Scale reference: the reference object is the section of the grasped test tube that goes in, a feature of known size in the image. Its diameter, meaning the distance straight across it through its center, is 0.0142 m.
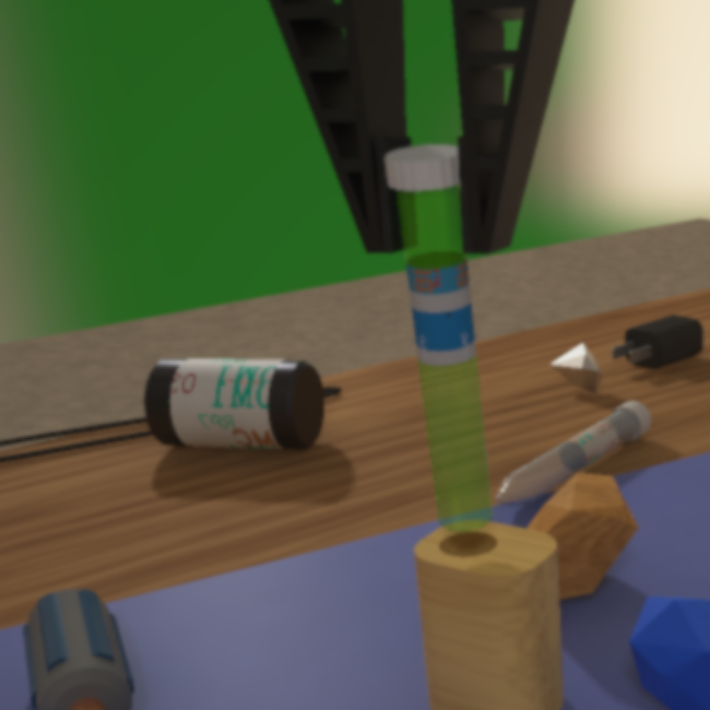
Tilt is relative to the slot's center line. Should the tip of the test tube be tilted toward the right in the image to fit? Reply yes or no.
no
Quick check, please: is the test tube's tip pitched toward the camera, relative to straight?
No
